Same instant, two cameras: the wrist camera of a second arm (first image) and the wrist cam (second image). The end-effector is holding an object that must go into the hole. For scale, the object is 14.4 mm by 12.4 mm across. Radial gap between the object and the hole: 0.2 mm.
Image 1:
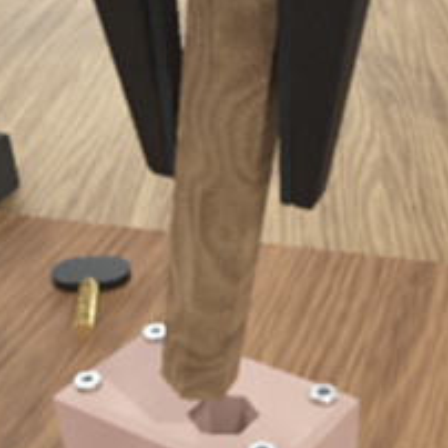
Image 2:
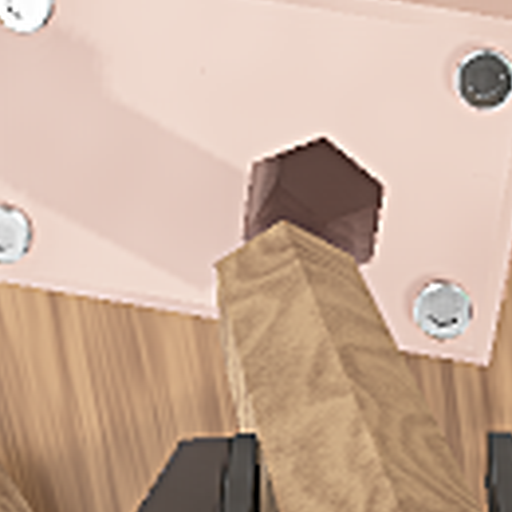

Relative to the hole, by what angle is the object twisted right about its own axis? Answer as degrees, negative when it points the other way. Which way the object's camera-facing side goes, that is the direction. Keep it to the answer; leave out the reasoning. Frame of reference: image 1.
10
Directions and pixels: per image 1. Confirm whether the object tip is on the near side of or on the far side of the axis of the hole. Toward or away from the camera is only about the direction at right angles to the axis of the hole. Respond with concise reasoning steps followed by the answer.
Image 1: tip at (199, 378), hole at (223, 414)
Image 2: tip at (284, 295), hole at (312, 212)
Let g be the gap along the axis, d the offset away from image 1's camera, and s the offset to the right in image 1
s ≈ -4.1 mm
In image 1 it looks 6.9 mm out along the axis: 0.8 g + 0.6 d + 0.01 s = 6.9
In image 2 it looks 0.7 mm across the axis (right is positive): -0.81 d + 0.58 s = 0.7
Solving: g = 11.5 mm, d = -3.8 mm
So: near side
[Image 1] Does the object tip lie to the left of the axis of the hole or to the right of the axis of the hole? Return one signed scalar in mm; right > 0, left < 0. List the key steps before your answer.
Tip at (199, 378), hole at (223, 414)
Gap along the axis ≈ 11.5 mm
Pushed straight in, it lands at (203, 427)
Its miss has a component of 20.5 px left
Scale that way ≈ 5.07 px/mm
Offset = 20.5 / 5.07 = 4.0 mm
So: -4.0
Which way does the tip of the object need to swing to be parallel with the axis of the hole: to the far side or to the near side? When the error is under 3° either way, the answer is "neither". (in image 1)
near side
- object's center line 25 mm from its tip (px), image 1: (212, 266)
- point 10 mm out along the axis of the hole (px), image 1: (220, 372)
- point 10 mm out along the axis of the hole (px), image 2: (302, 234)
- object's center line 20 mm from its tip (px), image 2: (310, 368)
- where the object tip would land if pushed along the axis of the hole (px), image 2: (296, 266)
